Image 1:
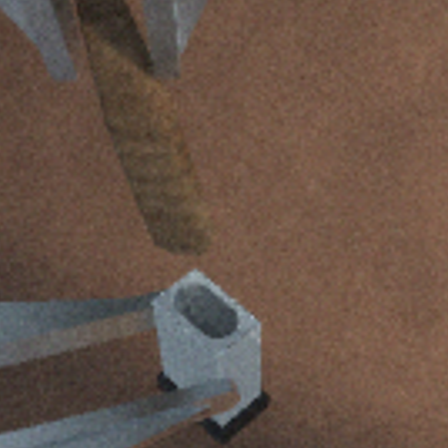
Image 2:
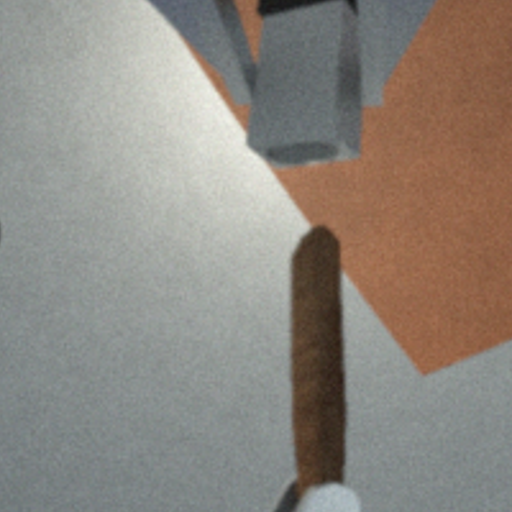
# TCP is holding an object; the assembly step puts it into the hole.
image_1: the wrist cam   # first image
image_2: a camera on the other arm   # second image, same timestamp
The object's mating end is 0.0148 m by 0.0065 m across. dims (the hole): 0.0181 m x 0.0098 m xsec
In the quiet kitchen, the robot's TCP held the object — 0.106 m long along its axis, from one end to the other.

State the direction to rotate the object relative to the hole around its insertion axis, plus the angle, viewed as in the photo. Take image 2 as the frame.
clockwise, 34°

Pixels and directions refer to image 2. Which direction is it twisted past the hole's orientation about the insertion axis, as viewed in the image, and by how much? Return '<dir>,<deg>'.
counterclockwise,34

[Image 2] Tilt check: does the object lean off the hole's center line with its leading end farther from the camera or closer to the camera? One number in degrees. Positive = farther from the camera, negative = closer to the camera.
9

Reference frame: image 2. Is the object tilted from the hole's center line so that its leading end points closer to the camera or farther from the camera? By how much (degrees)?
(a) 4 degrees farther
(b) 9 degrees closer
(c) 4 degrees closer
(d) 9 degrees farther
d

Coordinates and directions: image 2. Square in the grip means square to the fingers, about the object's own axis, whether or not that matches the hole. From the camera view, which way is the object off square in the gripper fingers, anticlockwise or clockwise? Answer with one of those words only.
clockwise

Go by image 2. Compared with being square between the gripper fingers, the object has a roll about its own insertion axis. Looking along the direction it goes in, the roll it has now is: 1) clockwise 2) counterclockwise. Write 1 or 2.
1

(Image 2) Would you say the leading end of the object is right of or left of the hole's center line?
right

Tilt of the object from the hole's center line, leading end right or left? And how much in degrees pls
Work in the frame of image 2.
left, 4 degrees

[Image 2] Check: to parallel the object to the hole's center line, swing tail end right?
no
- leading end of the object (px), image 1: [187, 248]
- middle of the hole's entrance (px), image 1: [205, 310]
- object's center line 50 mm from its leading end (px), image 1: [127, 79]
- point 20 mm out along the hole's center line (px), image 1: [201, 260]
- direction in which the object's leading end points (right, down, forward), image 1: [0.20, 0.75, 0.62]
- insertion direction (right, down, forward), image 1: [0.04, 0.75, 0.66]
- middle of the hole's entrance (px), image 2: [302, 153]
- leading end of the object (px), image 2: [314, 234]
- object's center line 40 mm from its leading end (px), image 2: [318, 418]
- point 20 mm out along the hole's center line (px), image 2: [295, 236]
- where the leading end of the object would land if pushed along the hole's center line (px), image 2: [321, 150]
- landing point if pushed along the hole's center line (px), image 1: [192, 298]

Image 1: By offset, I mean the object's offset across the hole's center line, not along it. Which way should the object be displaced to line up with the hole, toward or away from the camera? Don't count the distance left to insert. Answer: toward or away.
toward

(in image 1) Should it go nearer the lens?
Yes
